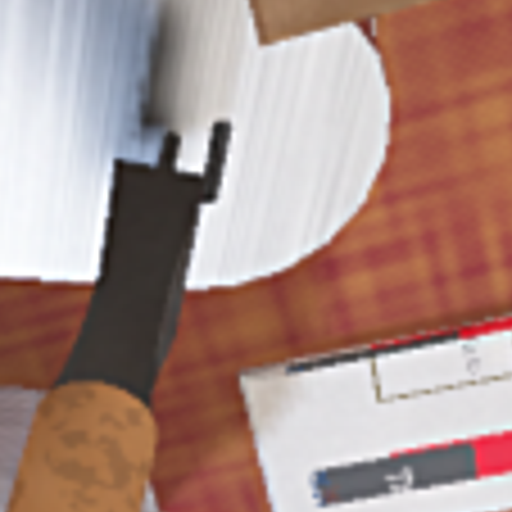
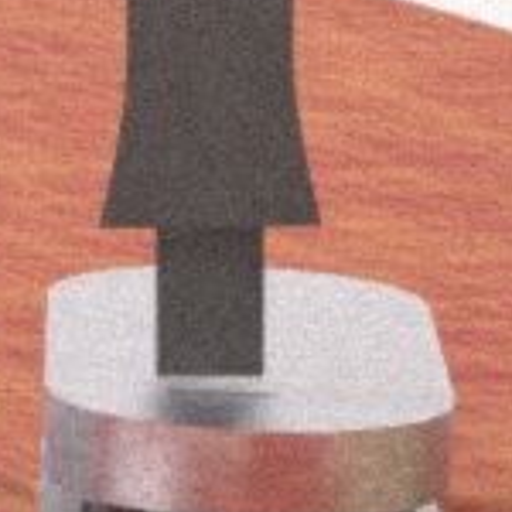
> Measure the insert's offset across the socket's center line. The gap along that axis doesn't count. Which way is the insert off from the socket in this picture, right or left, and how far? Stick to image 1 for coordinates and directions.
Left, 4.1 mm
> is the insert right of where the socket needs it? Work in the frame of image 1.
no
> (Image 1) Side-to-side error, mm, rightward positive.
-4.1 mm
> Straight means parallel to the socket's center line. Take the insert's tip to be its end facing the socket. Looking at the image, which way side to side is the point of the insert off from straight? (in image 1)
Right
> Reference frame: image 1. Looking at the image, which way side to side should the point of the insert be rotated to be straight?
Left
